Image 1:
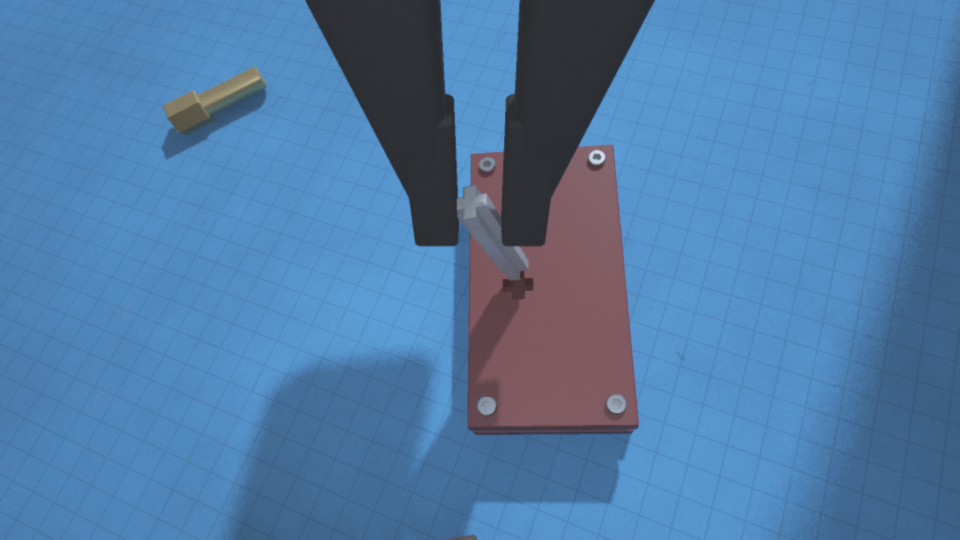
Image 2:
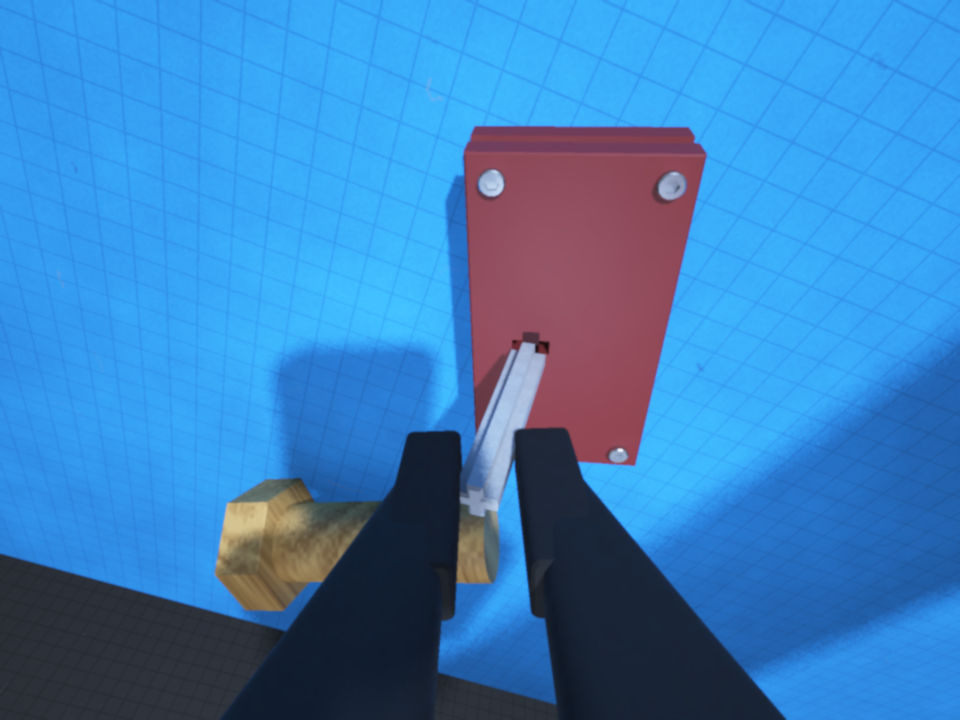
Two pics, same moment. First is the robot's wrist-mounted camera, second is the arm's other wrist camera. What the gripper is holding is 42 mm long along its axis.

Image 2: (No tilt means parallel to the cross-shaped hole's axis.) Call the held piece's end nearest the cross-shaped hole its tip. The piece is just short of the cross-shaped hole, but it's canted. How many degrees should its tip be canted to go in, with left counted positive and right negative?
+10°
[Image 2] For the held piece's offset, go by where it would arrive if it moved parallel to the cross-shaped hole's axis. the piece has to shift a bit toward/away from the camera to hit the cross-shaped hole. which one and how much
away, 2.7 mm
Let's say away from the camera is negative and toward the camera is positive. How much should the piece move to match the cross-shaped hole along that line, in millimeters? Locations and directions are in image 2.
-2.7 mm
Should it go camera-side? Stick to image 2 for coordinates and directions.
No.
